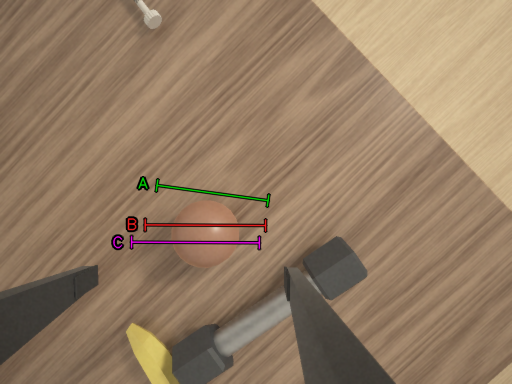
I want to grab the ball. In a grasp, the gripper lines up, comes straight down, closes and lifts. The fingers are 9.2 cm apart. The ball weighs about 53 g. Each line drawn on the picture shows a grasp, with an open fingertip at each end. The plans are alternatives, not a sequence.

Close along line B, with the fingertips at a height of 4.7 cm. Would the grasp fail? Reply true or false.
true

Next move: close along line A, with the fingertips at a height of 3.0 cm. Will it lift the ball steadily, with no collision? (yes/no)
no
